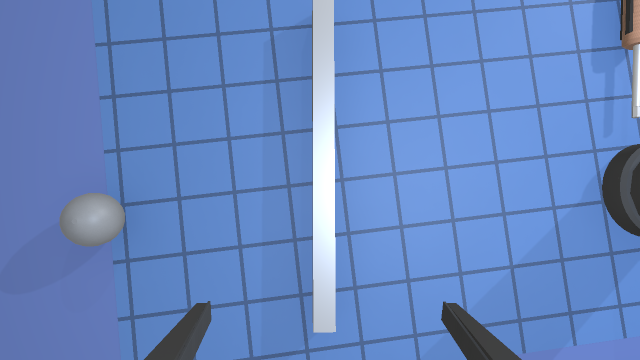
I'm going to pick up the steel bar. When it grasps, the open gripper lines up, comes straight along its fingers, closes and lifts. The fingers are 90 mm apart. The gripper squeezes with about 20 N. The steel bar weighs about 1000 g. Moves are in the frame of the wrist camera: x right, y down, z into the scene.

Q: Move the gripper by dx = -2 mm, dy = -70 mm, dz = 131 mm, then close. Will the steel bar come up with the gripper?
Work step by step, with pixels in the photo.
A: Open fingertips: (265, 155) and (377, 157)
Their height above the table: 34 mm
Way in: clear.
Between the pads: nothing. They close 7 mm short of it.
Answer: No.
